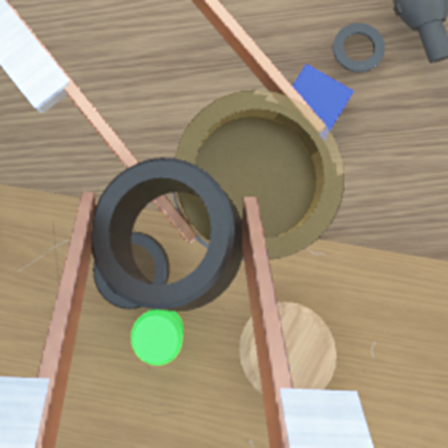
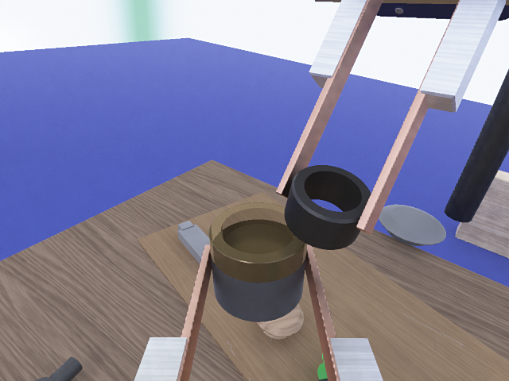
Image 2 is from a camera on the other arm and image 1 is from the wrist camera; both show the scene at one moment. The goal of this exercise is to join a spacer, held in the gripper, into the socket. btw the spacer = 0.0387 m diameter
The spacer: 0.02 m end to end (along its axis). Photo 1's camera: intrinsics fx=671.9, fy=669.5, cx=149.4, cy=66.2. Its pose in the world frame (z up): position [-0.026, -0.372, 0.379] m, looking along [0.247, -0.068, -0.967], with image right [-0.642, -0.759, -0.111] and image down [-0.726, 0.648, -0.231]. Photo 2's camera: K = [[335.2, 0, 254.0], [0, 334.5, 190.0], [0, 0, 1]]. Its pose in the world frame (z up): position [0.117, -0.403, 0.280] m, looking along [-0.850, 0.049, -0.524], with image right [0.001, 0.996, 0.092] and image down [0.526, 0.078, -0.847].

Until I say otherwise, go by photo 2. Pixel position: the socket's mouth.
(258, 228)
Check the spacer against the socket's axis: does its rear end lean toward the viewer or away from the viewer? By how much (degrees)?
12 degrees toward
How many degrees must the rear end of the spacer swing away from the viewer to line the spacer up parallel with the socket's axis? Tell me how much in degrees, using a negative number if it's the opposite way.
12
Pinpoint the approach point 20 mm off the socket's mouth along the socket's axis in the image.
(258, 196)
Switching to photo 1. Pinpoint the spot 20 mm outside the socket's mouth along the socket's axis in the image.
(268, 162)
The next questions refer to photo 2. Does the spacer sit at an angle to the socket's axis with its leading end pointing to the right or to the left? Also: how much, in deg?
9 degrees left
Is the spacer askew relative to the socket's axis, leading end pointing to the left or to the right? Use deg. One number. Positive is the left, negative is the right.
9
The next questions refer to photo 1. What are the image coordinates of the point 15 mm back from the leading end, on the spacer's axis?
(164, 232)
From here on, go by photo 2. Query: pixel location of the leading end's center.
(321, 218)
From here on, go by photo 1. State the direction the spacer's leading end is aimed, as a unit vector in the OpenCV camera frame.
[0.27, 0.36, 0.89]
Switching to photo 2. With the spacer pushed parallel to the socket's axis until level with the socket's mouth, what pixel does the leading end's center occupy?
(320, 229)
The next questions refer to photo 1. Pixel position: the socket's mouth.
(259, 171)
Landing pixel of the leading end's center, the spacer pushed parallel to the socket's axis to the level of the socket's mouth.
(176, 240)
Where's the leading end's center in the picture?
(177, 239)
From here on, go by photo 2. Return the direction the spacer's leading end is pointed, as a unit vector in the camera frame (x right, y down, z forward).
[-0.12, 0.71, 0.69]
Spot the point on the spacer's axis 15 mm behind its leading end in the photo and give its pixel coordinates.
(329, 198)
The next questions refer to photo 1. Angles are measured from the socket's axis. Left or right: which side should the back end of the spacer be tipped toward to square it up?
Right
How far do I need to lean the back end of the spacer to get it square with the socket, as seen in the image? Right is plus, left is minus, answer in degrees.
14°
